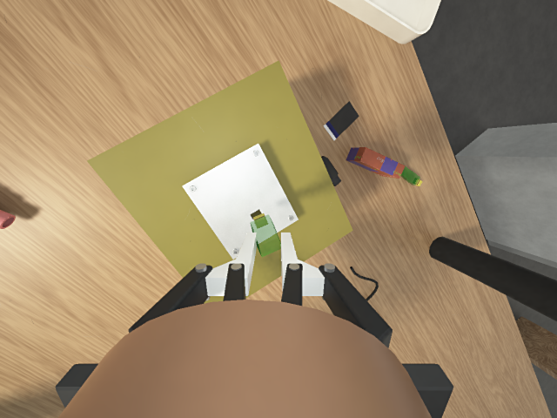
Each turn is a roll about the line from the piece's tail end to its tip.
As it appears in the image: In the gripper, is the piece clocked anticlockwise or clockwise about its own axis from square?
Anticlockwise
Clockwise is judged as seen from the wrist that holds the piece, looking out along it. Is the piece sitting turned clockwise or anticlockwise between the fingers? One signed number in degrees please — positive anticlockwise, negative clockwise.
20
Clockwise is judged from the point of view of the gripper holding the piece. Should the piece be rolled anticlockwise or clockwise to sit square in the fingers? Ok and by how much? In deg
Clockwise, 20 degrees
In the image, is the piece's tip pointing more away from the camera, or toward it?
Away
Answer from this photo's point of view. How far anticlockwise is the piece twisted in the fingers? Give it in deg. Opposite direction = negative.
20
